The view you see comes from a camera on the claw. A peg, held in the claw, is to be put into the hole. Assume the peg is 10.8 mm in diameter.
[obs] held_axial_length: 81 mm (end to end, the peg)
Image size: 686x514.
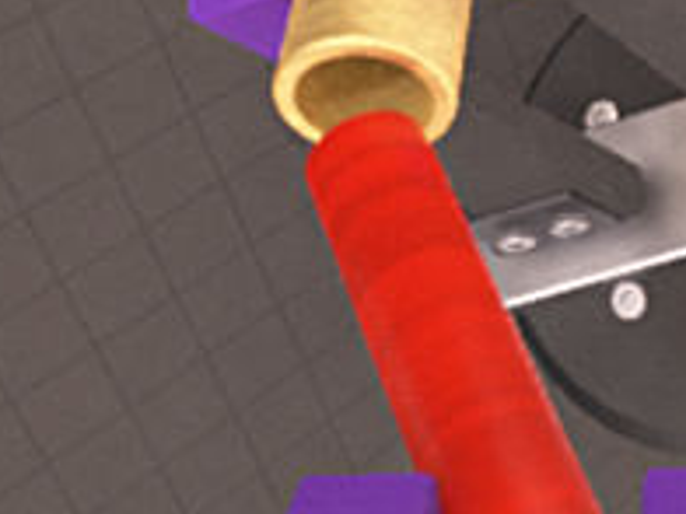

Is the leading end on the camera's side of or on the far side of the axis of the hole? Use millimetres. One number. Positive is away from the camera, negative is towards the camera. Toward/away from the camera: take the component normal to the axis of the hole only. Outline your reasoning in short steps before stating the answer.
Leading end at (362, 146), hole at (364, 101)
Gap along the axis ≈ 2.8 mm
Pushed straight in, it lands at (366, 121)
Its miss has a component of 19.0 px away from the camera
Scale that way ≈ 7.21 px/mm
Offset = 19.0 / 7.21 = 2.6 mm
So: 2.6

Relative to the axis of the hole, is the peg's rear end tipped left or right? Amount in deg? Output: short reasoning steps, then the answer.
Leading end at (362, 146)
30 mm back along its center line: (472, 410)
If it were straight, that would be at (302, 463)
The difference has a component of 156.8 px right
At about 13.56 px/mm, that's 156.8 / 13.56 = 11.6 mm
Its rear end leans asin(11.6 / 30) = 23° that way, so its leading end points left
So: right, 23 deg

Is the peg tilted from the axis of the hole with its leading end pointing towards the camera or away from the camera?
away

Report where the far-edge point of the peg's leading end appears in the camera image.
(359, 177)

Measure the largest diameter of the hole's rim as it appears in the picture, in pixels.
144 px

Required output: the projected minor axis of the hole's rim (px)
90 px

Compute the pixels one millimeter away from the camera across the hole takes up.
7.3

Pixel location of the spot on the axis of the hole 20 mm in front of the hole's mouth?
(327, 295)

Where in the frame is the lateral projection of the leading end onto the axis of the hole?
(359, 126)
